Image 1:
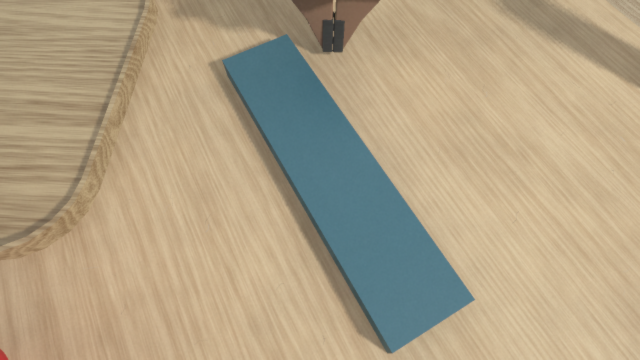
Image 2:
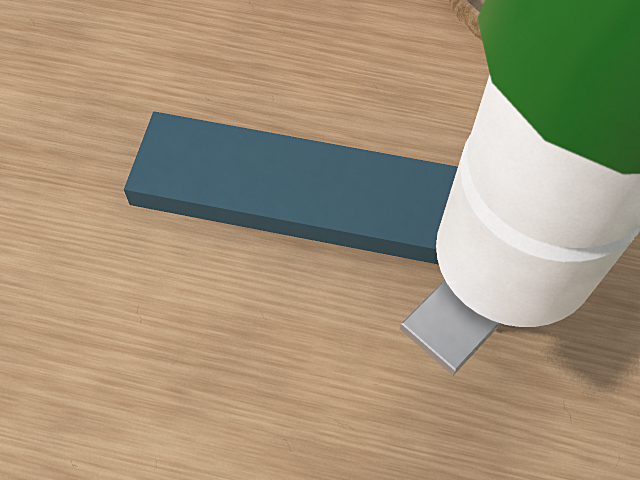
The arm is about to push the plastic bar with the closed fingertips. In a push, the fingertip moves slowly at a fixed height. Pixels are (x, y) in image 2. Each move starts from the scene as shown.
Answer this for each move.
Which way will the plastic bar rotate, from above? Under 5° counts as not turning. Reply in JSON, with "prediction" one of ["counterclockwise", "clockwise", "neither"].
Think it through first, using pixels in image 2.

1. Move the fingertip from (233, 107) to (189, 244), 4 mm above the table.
Center of mass: (334, 193)
Looking along the push, its line passes 56 mm right of the center of mass.
Pushing on the right turns it counterclockwise.
Answer: {"prediction": "counterclockwise"}

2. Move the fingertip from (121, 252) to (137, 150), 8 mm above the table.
Center of mass: (334, 193)
Looking along the push, its line passes 90 mm left of the center of mass.
Pushing on the left turns it clockwise.
Answer: {"prediction": "clockwise"}

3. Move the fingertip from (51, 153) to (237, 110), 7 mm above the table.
Center of mass: (334, 193)
Looking along the push, its line passes 56 mm left of the center of mass.
Pushing on the left turns it clockwise.
Answer: {"prediction": "clockwise"}

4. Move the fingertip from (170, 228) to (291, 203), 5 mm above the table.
Center of mass: (334, 193)
Looking along the push, its line passes 1 mm left of the center of mass.
The fingertip meets that side 64° from head-on, so it slides along it, and the force ends up left of the center of mass.
That turns it clockwise.
Answer: {"prediction": "clockwise"}
